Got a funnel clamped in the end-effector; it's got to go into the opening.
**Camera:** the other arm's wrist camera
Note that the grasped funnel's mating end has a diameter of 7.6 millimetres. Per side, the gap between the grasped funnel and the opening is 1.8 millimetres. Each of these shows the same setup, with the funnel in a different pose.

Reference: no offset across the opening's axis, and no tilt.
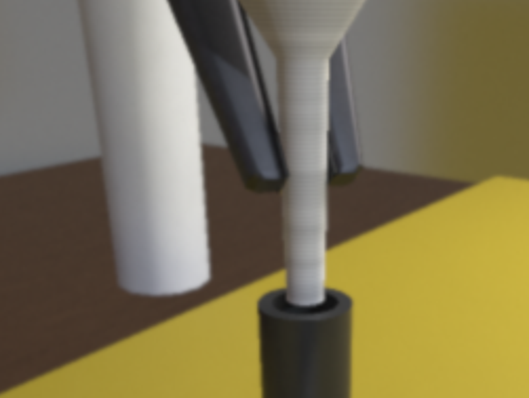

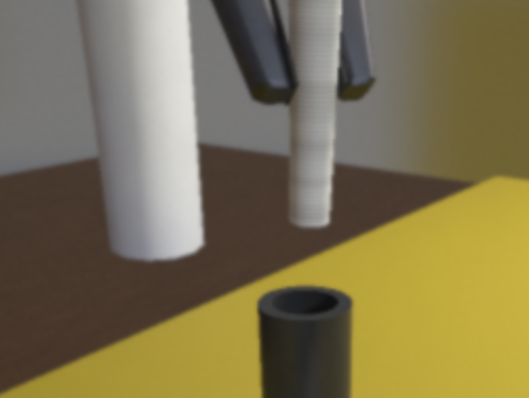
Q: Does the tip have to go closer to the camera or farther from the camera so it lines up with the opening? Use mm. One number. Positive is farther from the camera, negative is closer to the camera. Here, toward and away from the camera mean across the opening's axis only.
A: -0.9

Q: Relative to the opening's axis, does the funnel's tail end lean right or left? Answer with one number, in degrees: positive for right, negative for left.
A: 2

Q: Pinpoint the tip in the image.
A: (309, 220)

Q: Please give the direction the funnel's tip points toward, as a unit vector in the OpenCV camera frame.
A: [-0.05, 0.87, 0.49]

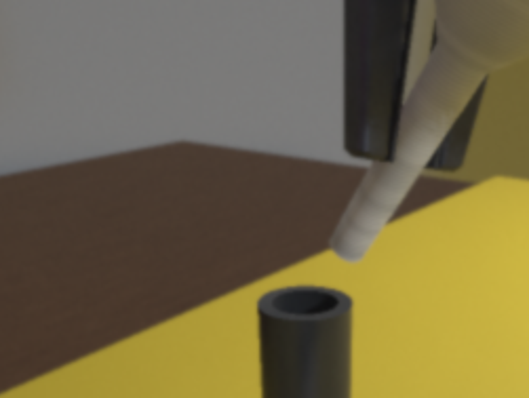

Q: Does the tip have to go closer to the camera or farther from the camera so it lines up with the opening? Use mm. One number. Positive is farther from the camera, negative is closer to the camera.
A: -3.3

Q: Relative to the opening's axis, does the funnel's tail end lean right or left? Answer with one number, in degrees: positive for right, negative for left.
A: 23

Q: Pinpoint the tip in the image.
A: (346, 248)

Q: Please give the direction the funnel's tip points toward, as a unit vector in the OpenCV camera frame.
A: [-0.42, 0.57, 0.71]

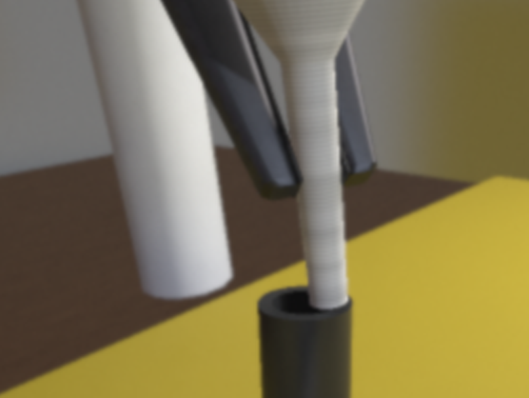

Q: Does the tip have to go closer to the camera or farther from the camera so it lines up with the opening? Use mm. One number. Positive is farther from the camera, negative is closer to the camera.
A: 1.3

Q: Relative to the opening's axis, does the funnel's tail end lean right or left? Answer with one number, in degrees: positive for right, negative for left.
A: -5

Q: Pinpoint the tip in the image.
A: (328, 301)

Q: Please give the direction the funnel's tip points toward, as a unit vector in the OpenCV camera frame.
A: [0.07, 0.88, 0.46]

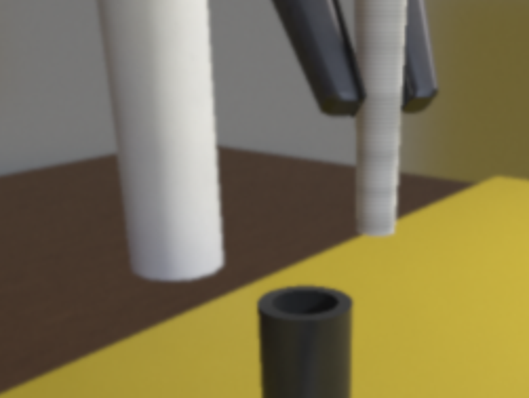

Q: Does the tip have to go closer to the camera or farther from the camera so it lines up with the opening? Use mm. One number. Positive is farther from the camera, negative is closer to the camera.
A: -2.8

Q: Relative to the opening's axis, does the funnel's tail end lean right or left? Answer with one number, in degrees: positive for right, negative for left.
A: -1

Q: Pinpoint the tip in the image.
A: (375, 230)

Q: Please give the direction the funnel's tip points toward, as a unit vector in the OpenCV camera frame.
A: [-0.01, 0.90, 0.44]

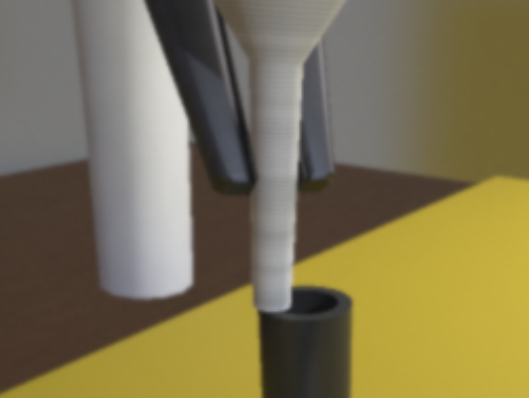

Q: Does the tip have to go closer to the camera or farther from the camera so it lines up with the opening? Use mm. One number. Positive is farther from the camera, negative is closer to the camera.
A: 1.8

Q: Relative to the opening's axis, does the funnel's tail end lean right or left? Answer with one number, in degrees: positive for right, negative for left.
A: 3

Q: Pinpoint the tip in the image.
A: (271, 304)

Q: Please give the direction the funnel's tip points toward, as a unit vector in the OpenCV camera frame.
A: [-0.06, 0.90, 0.43]
